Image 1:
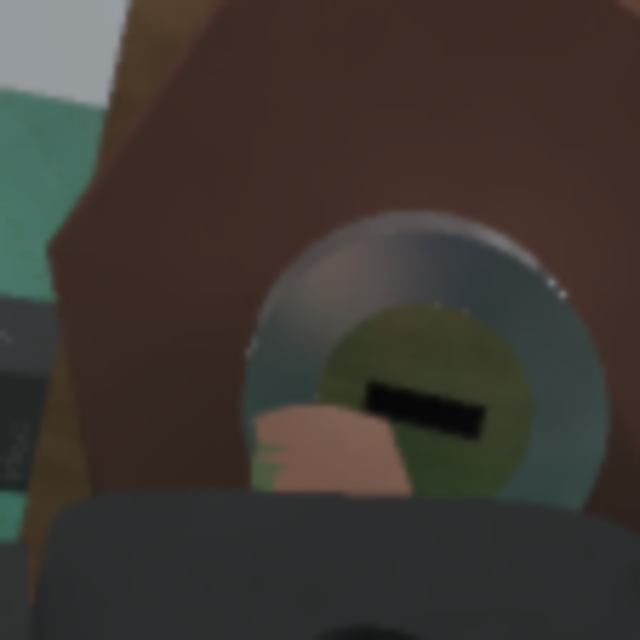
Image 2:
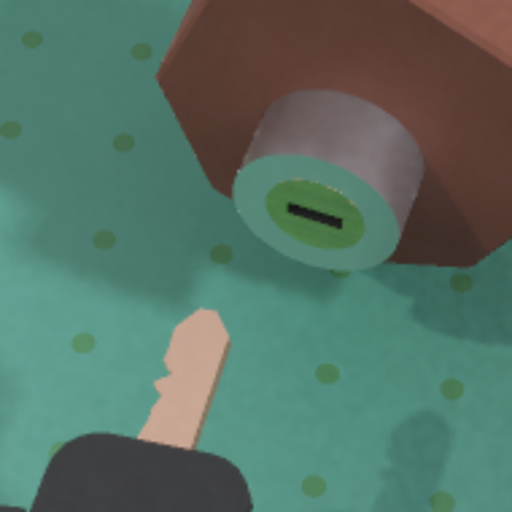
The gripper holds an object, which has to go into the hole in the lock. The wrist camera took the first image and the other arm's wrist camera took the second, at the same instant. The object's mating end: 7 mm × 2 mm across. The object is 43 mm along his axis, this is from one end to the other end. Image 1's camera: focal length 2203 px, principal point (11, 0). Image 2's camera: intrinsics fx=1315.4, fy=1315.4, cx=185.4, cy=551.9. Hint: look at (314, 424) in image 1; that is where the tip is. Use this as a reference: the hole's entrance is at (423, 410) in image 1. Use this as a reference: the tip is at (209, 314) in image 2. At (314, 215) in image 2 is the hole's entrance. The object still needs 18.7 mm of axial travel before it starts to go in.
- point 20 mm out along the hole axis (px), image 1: (441, 489)
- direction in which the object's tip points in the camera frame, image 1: [0.08, -0.05, 1.00]
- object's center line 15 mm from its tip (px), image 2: (171, 423)
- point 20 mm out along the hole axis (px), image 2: (260, 347)
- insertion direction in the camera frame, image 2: [0.36, -0.87, 0.33]
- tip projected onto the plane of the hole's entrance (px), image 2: (262, 191)
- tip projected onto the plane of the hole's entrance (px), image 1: (315, 359)
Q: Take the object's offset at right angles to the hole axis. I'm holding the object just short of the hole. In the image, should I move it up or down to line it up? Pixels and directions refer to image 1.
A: down
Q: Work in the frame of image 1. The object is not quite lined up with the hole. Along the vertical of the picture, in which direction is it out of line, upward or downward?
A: Upward
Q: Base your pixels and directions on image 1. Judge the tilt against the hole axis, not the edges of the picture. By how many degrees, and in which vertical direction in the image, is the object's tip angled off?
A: 2° up
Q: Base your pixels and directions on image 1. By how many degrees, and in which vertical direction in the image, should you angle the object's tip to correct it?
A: 2° down
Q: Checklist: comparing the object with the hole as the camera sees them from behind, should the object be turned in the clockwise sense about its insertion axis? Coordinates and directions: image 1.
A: Yes
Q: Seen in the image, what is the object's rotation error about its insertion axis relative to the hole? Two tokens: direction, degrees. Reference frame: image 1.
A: anticlockwise 11
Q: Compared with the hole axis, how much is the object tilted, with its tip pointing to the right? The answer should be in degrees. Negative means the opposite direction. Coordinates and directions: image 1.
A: -3
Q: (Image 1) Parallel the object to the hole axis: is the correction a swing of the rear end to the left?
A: yes
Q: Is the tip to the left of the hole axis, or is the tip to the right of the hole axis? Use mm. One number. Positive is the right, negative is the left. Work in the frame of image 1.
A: -6.5
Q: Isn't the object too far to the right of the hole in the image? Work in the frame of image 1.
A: No
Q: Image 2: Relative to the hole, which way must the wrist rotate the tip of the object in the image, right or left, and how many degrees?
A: Right, 4 degrees
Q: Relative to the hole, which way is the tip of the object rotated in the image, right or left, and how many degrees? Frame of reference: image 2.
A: Left, 4 degrees
